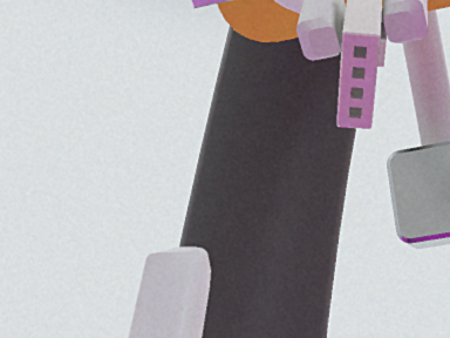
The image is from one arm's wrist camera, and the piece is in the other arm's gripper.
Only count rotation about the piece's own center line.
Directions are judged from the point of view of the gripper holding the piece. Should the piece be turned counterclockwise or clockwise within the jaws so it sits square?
Clockwise
